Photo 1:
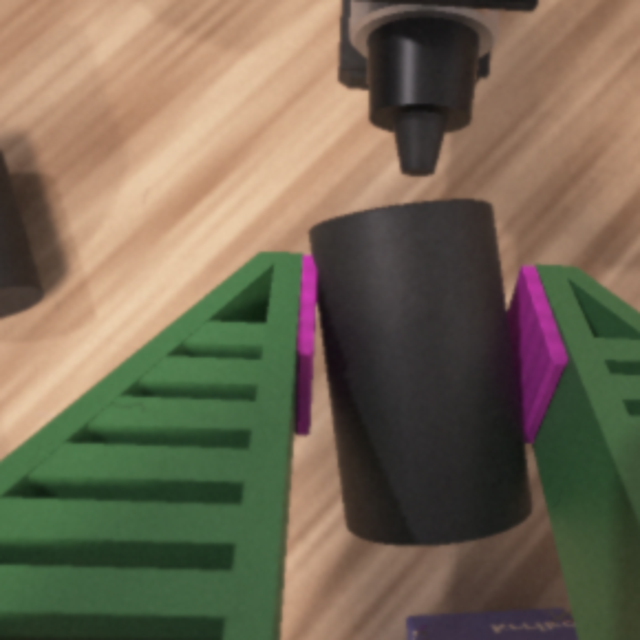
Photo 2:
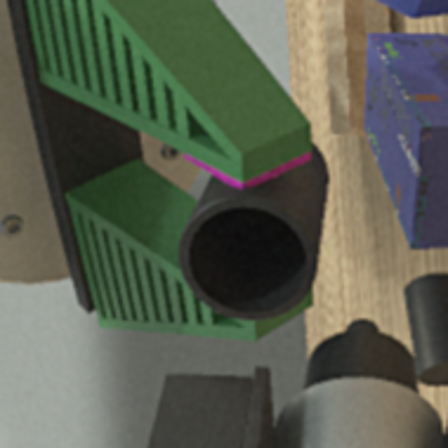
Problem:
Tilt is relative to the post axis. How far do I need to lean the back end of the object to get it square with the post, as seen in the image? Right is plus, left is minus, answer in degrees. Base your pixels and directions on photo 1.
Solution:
-10°
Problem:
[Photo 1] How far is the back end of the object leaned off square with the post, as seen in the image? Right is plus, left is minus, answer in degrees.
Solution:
10°
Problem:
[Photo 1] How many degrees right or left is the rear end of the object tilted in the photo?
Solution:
10° right.
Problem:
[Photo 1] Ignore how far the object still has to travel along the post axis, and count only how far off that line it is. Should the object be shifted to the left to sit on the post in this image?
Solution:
No
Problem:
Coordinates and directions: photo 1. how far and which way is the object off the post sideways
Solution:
2 mm left
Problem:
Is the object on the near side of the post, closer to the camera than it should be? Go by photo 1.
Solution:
Yes
